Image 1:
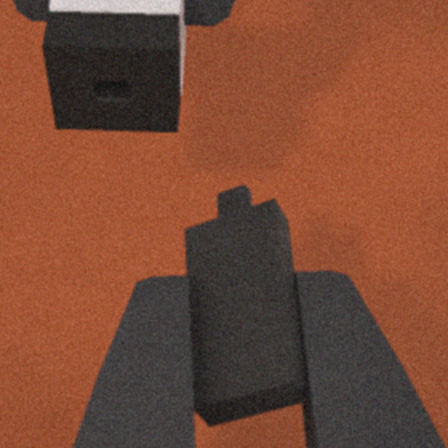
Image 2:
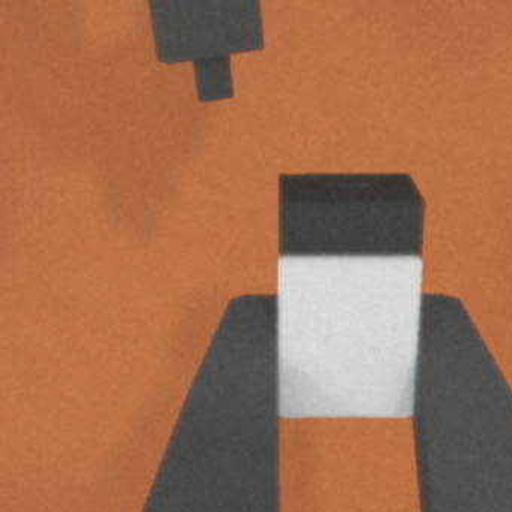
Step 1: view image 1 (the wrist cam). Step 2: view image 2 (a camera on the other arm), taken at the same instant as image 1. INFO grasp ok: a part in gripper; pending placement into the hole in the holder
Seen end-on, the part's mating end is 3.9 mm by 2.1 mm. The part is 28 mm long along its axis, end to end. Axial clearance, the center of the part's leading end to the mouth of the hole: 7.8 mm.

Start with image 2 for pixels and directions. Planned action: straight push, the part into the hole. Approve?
Not yet. Swing the part's back end 5° to the right, pivoting on its leading end. Roll it 25° clockwise, as seen from its back end. Move the part 14 mm to the right and 7 mm toward the viewer. Then guide it straight in.
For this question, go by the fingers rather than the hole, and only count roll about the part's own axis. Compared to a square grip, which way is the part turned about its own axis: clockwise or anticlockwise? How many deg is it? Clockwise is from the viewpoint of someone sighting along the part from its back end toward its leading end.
25° anticlockwise
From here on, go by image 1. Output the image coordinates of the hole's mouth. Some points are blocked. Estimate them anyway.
(112, 91)
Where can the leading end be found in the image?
(233, 193)
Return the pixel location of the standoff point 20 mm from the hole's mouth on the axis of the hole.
(94, 232)
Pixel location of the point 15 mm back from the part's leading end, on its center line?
(242, 301)
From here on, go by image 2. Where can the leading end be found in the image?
(215, 98)
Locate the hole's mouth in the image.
(347, 186)
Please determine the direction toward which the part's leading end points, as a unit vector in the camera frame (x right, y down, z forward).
[0.09, 0.90, 0.43]
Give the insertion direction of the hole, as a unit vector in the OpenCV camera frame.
[0.00, 0.91, 0.41]
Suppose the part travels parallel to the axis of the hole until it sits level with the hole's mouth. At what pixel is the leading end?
(218, 171)
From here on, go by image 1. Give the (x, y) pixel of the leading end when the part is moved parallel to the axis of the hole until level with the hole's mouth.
(235, 142)
